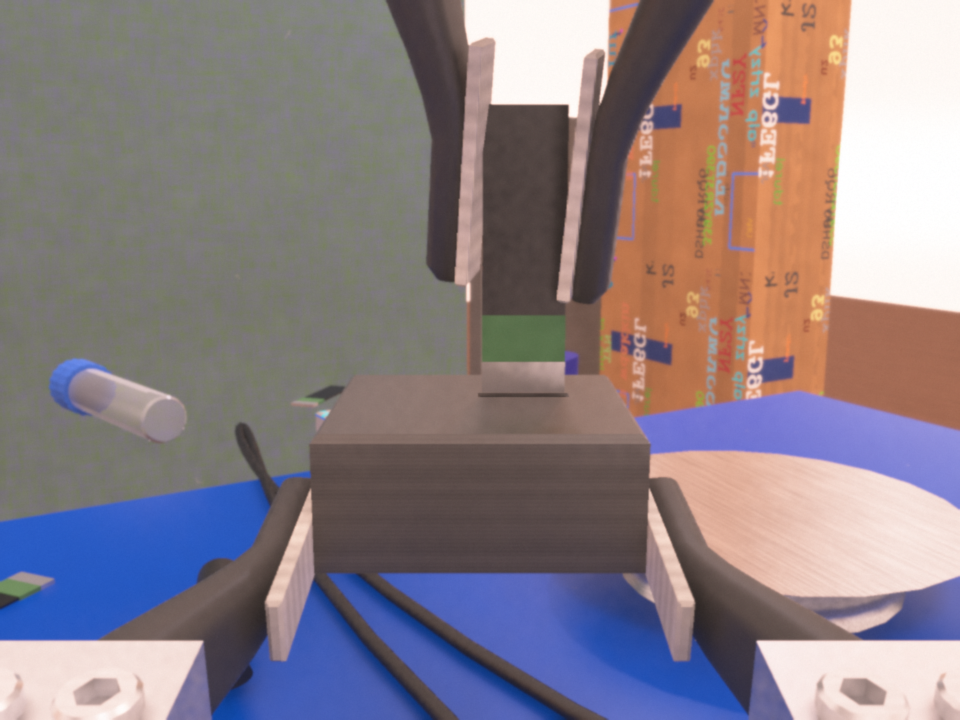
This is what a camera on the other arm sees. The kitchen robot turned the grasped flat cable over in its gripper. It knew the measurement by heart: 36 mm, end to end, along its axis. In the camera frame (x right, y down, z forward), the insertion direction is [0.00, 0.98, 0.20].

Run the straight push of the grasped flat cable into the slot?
Yes. It's lined up and straight, so guide it straight in.
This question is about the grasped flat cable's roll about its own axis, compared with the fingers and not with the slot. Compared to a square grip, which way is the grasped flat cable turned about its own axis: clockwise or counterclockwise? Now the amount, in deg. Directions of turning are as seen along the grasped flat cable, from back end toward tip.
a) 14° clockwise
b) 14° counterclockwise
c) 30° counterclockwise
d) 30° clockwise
b
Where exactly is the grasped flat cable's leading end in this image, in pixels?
(523, 391)
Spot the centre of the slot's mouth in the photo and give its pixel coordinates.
(523, 395)
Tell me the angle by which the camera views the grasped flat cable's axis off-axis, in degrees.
77
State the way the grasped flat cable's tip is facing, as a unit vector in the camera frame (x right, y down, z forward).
[0.00, 0.98, 0.20]
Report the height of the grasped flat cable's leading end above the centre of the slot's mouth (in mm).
0
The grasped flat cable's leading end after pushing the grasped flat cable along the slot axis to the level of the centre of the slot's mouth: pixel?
(523, 394)
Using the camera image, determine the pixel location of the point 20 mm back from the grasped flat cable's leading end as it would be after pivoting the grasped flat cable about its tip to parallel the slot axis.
(524, 236)
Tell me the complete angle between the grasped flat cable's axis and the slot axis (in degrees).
0
